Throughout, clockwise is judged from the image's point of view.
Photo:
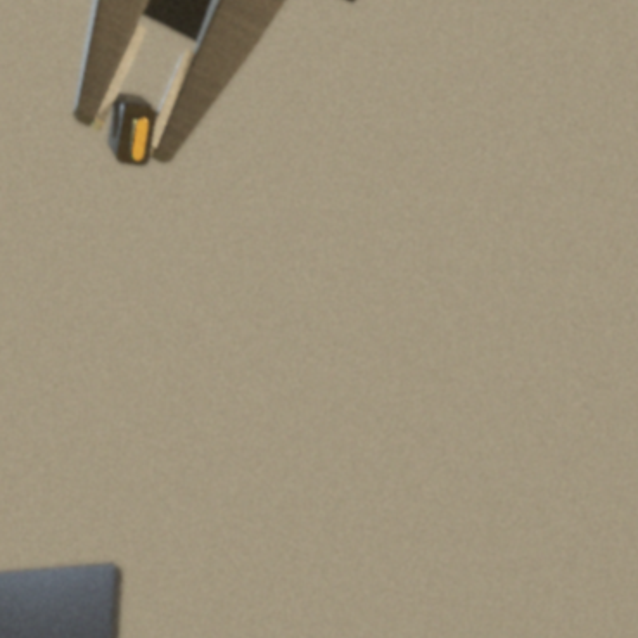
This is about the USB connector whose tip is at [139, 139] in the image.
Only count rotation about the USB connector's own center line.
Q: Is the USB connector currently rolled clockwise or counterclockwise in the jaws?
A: counterclockwise
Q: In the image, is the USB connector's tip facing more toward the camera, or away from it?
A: toward
